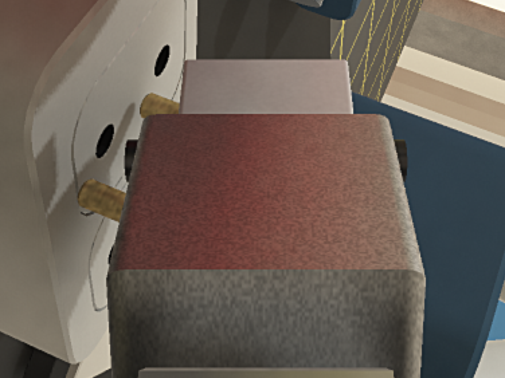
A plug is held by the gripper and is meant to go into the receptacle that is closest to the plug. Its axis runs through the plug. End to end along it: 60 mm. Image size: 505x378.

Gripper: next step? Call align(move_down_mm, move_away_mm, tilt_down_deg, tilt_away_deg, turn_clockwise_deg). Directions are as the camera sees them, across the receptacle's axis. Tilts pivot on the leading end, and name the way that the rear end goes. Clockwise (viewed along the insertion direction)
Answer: align(-8.0, 5.0, 0, 0, -1)

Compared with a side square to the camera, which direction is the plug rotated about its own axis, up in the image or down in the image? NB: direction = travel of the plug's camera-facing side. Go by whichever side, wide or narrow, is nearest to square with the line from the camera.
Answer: up

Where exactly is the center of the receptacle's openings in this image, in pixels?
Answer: (134, 99)

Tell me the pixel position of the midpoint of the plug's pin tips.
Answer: (115, 146)

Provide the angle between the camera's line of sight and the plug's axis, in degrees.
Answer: 71

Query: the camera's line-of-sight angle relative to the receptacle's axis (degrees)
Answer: 71

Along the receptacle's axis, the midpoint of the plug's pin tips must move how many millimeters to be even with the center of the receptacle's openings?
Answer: 1.6 mm

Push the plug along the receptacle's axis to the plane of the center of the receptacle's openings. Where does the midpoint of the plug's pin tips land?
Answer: (105, 142)
